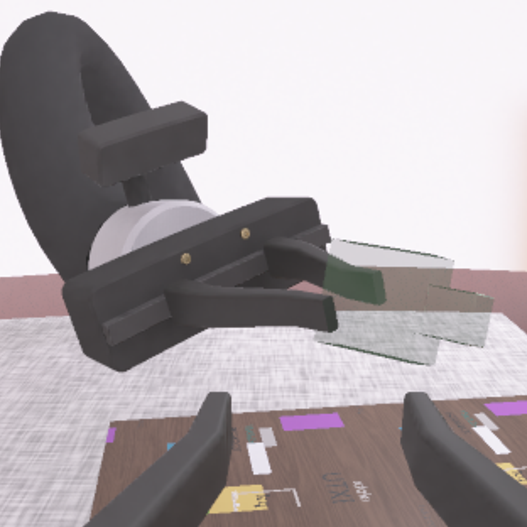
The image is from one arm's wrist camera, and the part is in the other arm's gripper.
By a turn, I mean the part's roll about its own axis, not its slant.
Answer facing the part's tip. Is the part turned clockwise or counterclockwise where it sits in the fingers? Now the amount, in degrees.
29° clockwise
